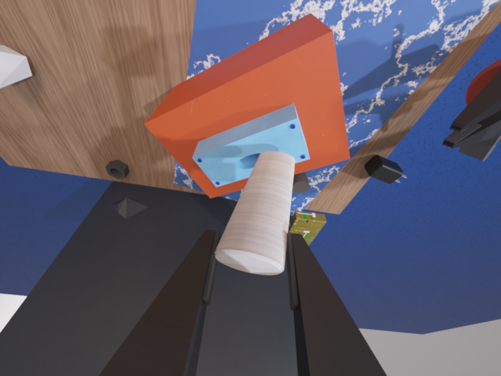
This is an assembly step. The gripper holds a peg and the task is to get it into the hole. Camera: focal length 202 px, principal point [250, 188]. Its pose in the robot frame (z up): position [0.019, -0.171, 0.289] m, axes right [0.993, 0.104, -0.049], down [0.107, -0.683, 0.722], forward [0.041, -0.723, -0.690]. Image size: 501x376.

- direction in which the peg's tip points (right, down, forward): [0.22, -0.54, 0.81]

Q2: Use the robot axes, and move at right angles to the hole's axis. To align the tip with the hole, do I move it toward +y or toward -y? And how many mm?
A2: -y, 23.1 mm
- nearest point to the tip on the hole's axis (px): [250, 175]

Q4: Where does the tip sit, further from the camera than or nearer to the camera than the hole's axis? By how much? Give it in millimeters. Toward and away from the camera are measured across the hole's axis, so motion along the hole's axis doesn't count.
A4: nearer, 20.0 mm

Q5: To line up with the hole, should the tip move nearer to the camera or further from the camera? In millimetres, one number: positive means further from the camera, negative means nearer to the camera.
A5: 20.0
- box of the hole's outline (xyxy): [236, 153, 267, 168]
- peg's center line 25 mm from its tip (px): [273, 171]

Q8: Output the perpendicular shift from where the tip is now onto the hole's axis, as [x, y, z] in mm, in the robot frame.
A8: [-19.9, -23.1, 0.0]
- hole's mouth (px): [251, 161]

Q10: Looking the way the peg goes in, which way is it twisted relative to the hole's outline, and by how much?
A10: Clockwise, 25°

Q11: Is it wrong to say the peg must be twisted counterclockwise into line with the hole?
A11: No

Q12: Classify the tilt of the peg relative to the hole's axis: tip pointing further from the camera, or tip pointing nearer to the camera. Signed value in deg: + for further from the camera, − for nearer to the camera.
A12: 13

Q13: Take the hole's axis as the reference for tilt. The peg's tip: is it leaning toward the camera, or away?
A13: away

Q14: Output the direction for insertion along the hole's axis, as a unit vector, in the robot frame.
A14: [0.00, 0.00, -1.00]

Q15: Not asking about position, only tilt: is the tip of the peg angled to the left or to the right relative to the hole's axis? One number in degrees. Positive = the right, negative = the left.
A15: 10

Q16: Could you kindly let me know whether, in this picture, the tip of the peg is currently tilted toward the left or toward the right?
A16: The tip is tilted toward the right.
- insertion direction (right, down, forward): [0.05, -0.72, 0.69]

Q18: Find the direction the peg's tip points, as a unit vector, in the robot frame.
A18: [0.20, -0.20, -0.96]
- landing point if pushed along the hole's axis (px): [276, 144]
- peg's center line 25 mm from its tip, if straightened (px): [278, 178]
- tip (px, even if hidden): [277, 157]
